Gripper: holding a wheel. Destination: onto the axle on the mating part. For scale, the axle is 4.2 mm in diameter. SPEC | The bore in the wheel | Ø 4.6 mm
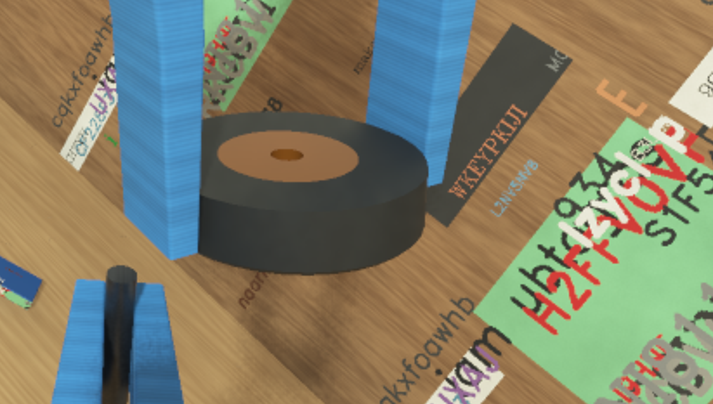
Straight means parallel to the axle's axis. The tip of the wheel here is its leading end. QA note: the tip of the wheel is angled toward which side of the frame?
Right
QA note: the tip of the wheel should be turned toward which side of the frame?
Left
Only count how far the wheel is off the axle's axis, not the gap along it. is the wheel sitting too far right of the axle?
yes
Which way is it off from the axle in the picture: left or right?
Right
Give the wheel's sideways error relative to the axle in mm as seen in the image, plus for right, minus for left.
+21.6 mm
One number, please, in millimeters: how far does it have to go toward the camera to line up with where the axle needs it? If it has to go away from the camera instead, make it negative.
+14.4 mm
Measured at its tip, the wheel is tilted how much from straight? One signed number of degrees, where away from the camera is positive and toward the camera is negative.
-5°
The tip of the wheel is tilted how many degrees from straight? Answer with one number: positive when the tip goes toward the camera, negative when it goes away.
+5°
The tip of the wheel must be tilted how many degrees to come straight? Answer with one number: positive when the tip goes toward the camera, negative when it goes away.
-5°
